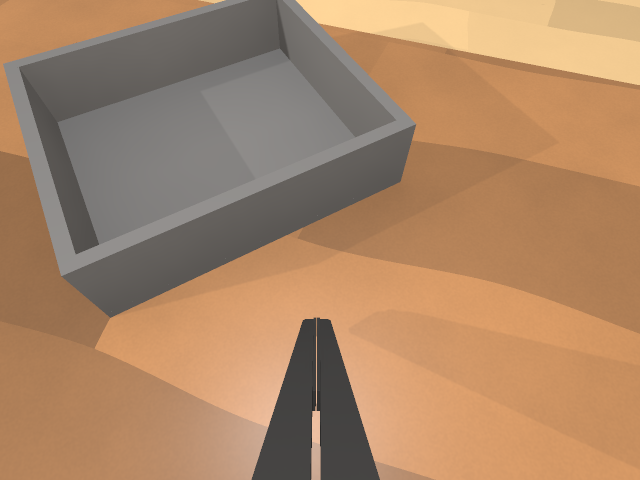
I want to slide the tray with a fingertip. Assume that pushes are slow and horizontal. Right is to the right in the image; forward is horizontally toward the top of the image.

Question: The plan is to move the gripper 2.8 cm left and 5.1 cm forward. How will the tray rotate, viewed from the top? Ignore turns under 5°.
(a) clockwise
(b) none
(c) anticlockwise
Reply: b

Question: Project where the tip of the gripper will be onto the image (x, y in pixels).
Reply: [229, 171]

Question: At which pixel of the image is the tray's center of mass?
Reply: [211, 134]
